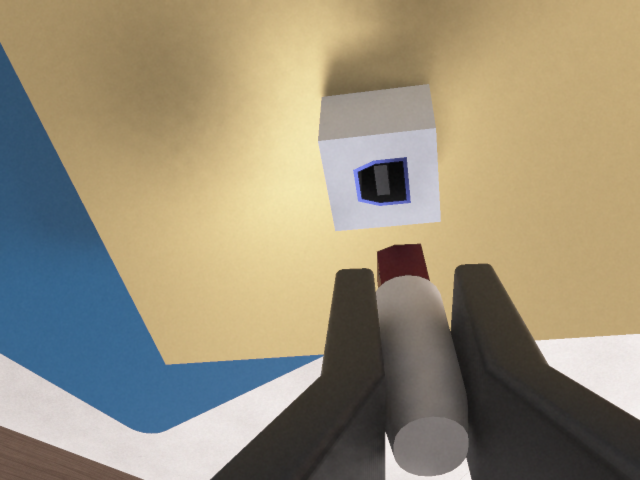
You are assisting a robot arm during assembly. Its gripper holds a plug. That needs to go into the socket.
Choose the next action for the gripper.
Swing the plug's rear end 3° left and 11° farther from the camera, pivoting on its tip. Twist it 6° counterclockwise, as seen from its rear end. Shift the plug 2.1 mm left and 8.6 mm closer to the camera. Then guide it straight in.
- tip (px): (398, 263)
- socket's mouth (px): (382, 183)
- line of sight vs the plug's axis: 34°
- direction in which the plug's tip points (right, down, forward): [0.01, -0.51, 0.86]
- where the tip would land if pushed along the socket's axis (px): (395, 220)
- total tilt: 12°
